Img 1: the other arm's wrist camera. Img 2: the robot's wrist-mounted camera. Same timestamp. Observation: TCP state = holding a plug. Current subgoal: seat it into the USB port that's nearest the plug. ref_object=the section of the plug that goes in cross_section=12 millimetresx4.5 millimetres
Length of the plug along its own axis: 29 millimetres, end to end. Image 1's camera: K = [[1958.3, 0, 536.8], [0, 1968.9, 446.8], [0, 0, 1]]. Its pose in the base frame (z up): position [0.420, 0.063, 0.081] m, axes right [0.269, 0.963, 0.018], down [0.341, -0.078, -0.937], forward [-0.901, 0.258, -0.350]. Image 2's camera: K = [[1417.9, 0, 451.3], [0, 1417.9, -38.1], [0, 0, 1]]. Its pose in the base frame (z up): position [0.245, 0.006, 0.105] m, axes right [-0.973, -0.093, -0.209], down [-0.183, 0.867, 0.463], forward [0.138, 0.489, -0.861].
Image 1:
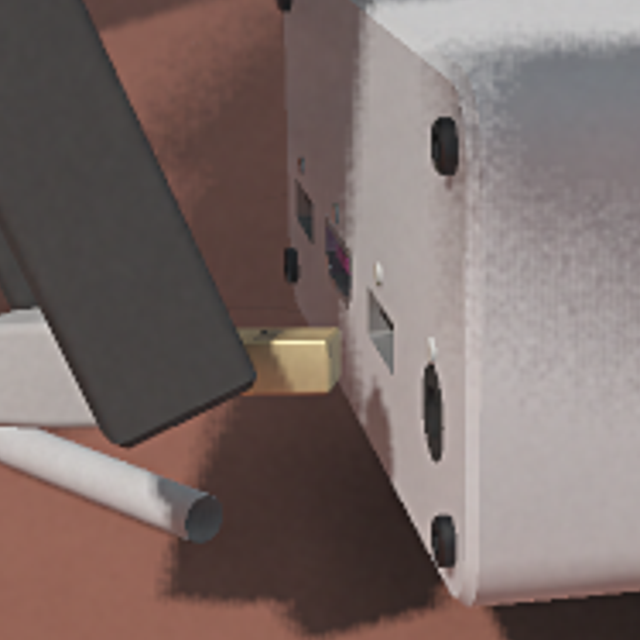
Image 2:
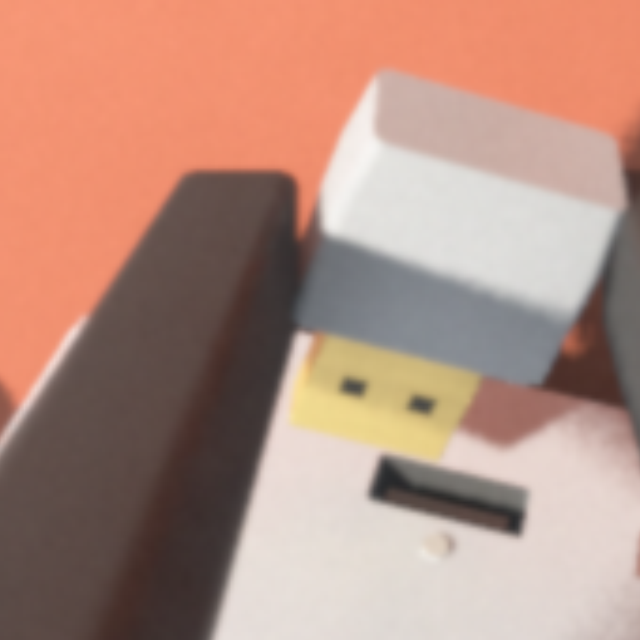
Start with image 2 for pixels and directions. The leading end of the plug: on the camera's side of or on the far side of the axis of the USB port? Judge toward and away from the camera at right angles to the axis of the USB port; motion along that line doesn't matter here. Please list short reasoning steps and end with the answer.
Image 2: leading end at [365, 422], USB port at [449, 494]
Image 1: leading end at [335, 359], USB port at [380, 329]
Let g be the gap along the axis, d the offset away from image 2's camera, and s the offset to the right in image 2
s ≈ -7.1 mm
In image 2 it looks 4.0 mm out along the axis: 0.65 g + 0.76 d + 0.04 s = 4.0
In image 1 it looks 4.0 mm out along the axis: 0.98 g + 0.03 d + 0.17 s = 4.0
Solving: g = 5.3 mm, d = 1.1 mm
Answer: Far side

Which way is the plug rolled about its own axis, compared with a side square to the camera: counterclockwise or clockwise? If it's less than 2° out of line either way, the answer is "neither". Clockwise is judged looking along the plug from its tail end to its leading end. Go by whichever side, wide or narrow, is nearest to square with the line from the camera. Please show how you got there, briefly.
Across its leading end, its midline runs from [290, 403] to [439, 440]
Square to the camera, that would run from [295, 387] to [435, 458]
So it's rolled about 17° counterclockwise
Answer: Counterclockwise

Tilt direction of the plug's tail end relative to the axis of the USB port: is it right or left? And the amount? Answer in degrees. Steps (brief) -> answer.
Leading end at [365, 422]
20 mm back along its center line: [453, 235]
If it were straight, that would be at [386, 220]
The difference has a component of 68.4 px right
At about 14.33 px/mm, that's 68.4 / 14.33 = 4.8 mm
Its tail end leans asin(4.8 / 20) = 14° that way, so its leading end points left
Answer: Right, 14°

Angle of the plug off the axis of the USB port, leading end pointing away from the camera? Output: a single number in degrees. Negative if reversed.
0

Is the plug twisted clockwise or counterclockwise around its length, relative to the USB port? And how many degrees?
Counterclockwise, 12°

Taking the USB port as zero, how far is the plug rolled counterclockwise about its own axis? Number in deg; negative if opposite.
12
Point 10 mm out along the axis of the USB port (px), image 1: [270, 336]
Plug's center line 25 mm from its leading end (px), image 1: [45, 364]
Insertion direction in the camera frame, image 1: [0.97, -0.07, 0.25]
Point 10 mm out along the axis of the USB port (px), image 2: [463, 402]
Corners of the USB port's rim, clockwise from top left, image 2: [380, 451], [532, 488], [522, 539], [364, 499]
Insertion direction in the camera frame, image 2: [-0.10, 0.86, 0.49]
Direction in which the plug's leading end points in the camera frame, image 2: [-0.34, 0.81, 0.48]
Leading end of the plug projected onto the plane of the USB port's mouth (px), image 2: [360, 470]
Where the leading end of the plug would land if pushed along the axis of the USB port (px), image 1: [395, 355]

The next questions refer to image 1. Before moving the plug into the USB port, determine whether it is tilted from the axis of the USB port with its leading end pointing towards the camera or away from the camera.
Towards
